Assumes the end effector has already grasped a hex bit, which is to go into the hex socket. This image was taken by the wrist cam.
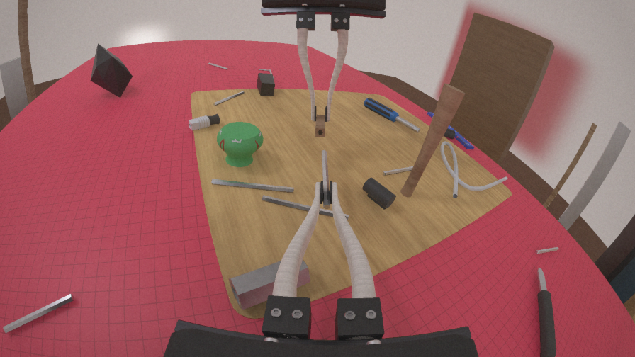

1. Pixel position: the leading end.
(323, 152)
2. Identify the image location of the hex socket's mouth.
(320, 132)
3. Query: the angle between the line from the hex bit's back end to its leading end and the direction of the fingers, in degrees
4.7°
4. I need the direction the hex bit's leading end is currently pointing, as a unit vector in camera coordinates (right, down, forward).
[-0.01, -0.59, 0.81]
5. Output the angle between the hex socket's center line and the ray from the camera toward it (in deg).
23.3°
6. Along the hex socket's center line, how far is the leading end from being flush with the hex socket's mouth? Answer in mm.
20.1 mm
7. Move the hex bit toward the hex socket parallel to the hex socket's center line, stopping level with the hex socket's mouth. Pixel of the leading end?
(323, 142)
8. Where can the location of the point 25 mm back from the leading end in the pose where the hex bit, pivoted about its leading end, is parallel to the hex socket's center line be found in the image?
(323, 166)
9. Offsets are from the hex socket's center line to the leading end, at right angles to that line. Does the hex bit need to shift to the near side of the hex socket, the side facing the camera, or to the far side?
near
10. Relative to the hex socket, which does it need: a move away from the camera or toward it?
toward
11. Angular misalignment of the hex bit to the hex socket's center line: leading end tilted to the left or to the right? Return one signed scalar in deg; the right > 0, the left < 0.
-1.5
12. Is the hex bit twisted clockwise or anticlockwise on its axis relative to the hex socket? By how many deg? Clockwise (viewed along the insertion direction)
Can't tell exactly from this view: probably between 1.0° anticlockwise and 50.0° anticlockwise. I'd look again from closer, or from another side.
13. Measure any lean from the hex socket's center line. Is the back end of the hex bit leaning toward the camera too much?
No
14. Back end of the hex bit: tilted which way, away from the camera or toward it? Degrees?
Away from the camera, 2.3°
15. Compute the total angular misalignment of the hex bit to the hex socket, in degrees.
2.8°
